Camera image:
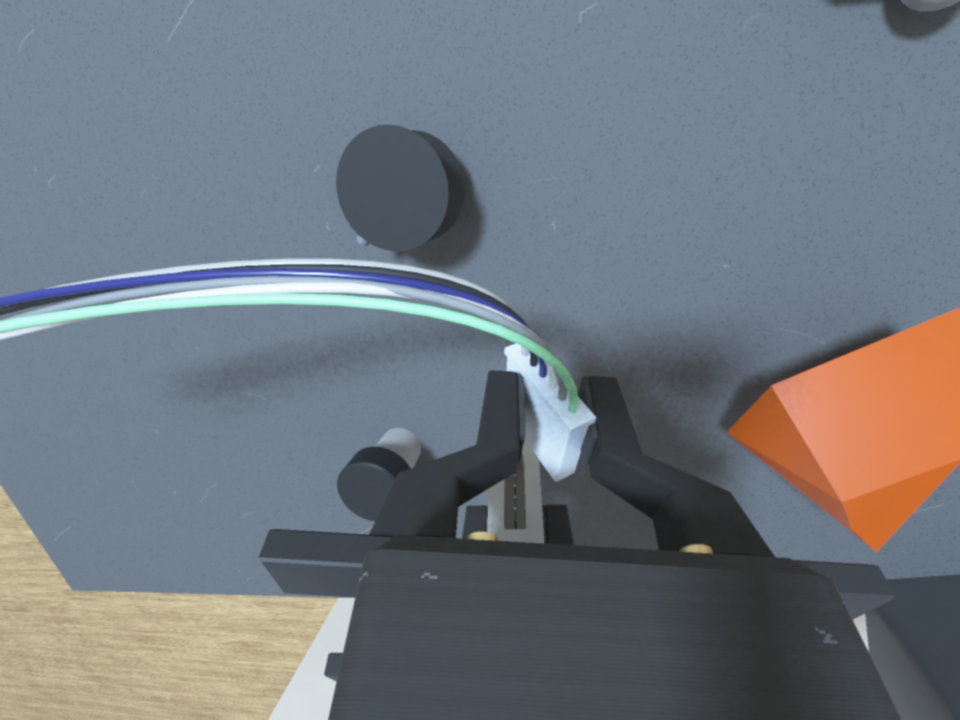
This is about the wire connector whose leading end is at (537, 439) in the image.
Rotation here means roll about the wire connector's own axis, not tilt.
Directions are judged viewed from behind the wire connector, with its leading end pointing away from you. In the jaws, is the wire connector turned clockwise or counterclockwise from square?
counterclockwise

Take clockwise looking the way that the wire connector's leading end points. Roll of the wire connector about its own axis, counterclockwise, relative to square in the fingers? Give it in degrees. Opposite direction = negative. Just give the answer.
+31.0

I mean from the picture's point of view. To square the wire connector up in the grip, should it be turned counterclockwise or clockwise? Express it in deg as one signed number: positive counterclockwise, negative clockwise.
-31.0

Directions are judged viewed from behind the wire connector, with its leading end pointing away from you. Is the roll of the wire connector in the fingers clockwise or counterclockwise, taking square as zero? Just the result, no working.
counterclockwise
